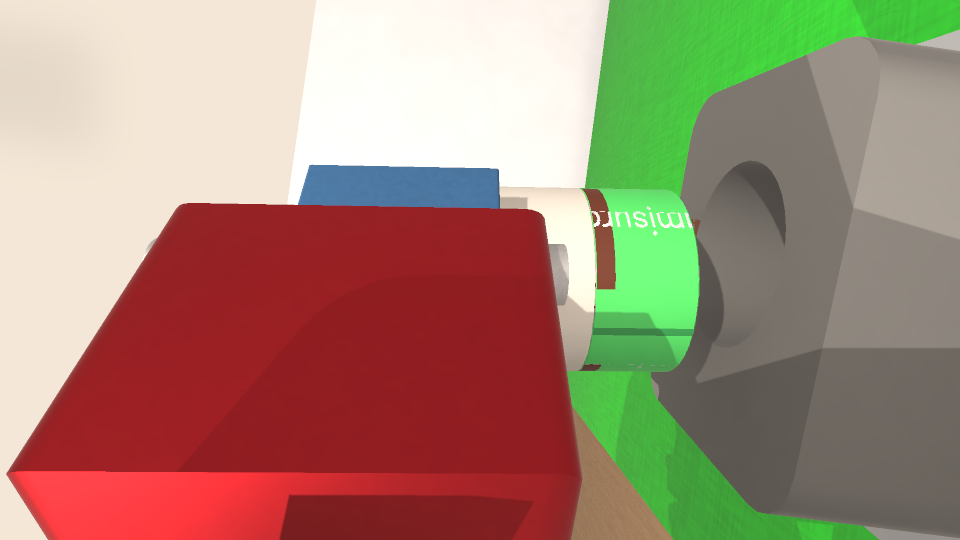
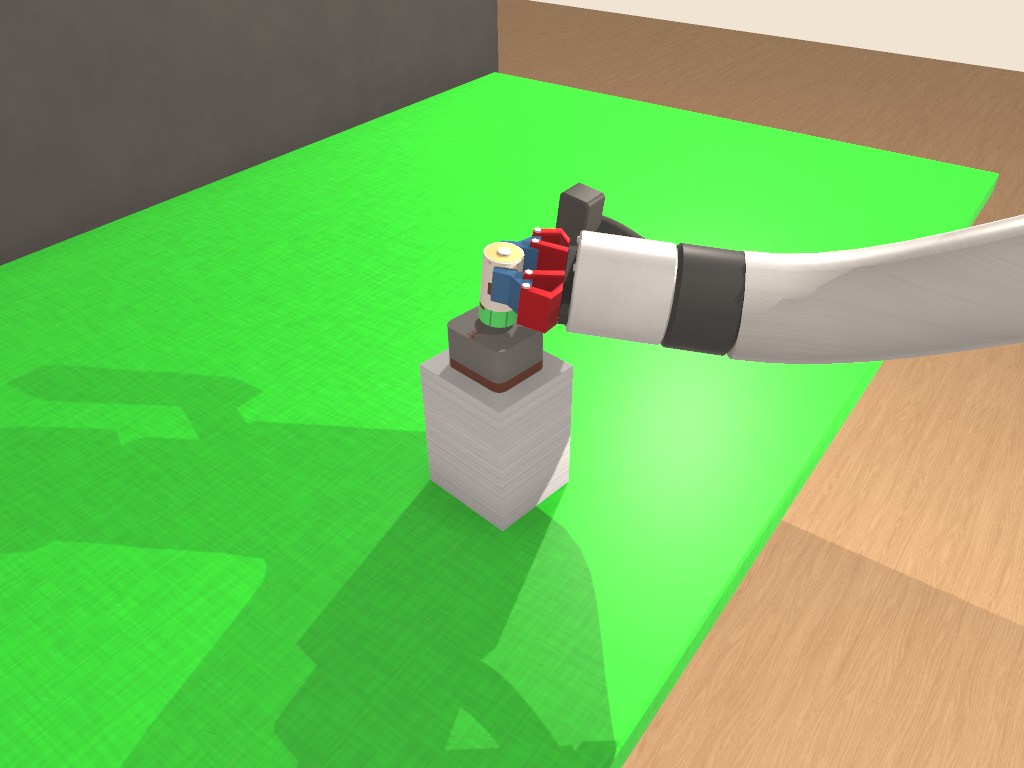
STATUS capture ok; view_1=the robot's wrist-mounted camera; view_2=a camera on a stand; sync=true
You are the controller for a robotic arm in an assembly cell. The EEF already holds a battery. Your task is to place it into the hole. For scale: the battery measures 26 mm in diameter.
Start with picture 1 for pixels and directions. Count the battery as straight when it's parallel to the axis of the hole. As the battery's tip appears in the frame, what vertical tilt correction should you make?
Tip tilted down
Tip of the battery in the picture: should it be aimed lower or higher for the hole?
lower
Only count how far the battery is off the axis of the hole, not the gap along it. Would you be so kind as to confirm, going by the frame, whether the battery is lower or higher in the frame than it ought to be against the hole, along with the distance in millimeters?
Lower, 5.0 mm
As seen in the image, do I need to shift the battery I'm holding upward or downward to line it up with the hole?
upward
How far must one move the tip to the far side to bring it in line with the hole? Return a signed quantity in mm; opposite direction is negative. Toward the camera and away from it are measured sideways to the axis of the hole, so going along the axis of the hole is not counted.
-1.2
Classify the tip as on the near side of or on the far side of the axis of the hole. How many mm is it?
1.2 mm to the far side
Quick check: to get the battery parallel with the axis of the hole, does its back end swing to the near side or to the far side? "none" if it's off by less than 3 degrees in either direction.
none
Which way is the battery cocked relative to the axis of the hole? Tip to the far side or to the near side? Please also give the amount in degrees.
1 degree to the far side
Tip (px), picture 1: (663, 280)
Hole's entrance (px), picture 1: (730, 254)
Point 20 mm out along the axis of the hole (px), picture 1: (592, 235)
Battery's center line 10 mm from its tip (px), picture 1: (594, 279)
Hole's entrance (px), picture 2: (493, 324)
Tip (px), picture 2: (497, 316)
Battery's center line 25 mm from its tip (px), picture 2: (500, 285)
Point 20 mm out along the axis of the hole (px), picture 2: (493, 298)
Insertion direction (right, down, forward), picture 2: [0.01, 0.81, 0.59]
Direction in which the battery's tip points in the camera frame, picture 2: [-0.09, 0.76, 0.64]
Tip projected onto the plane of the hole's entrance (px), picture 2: (498, 327)
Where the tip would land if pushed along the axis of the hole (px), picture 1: (721, 288)
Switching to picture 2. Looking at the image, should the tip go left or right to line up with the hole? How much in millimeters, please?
2.9 mm left
